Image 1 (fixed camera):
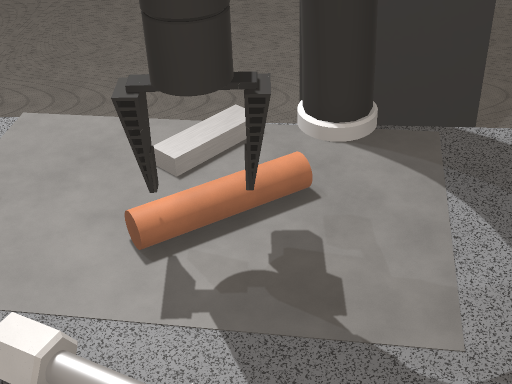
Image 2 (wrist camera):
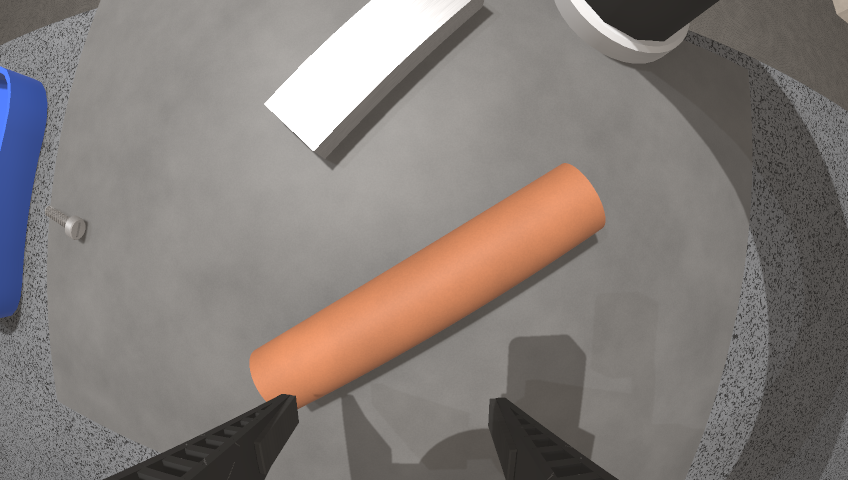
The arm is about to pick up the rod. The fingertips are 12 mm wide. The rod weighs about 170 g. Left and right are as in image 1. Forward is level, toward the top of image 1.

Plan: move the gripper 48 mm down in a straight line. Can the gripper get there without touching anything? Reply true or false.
false
